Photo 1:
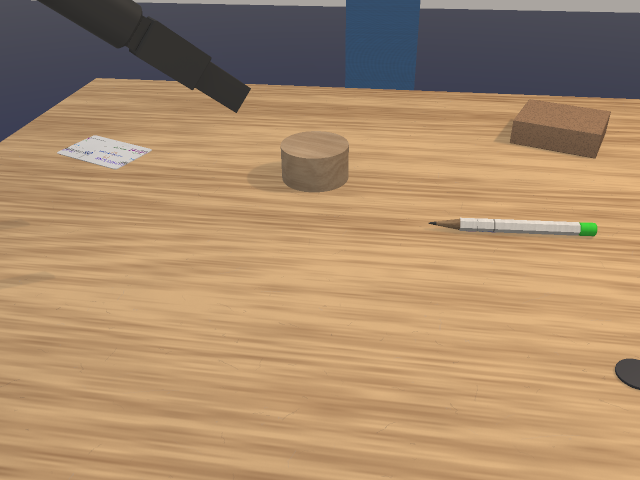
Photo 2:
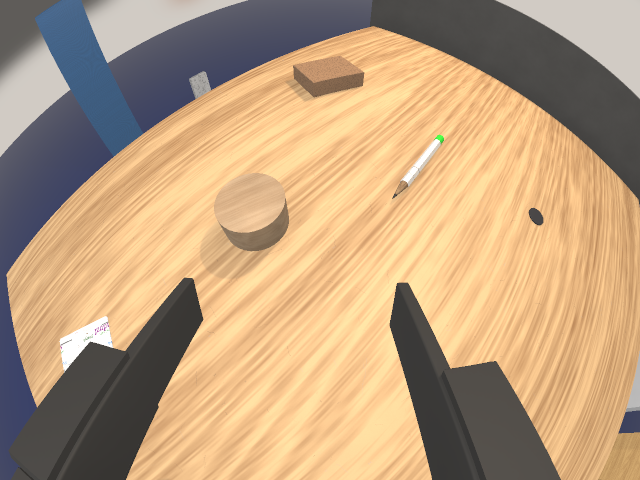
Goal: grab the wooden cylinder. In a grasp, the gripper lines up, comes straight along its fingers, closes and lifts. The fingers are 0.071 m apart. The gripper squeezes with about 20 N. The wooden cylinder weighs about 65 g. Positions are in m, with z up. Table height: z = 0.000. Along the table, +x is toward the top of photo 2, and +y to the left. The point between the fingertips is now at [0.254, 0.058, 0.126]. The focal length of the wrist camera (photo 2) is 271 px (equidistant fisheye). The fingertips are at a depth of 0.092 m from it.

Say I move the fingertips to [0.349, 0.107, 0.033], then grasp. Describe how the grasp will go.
It slips out of the fingers as they lift.

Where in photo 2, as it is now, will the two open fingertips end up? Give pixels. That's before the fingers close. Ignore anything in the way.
[209, 220] and [290, 219]

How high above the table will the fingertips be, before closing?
0.033 m

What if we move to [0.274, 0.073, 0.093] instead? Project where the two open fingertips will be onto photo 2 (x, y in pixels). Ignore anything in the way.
[203, 279] and [341, 283]

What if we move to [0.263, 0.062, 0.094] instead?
[218, 300] and [364, 304]

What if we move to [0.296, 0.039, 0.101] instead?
[266, 233] and [406, 235]
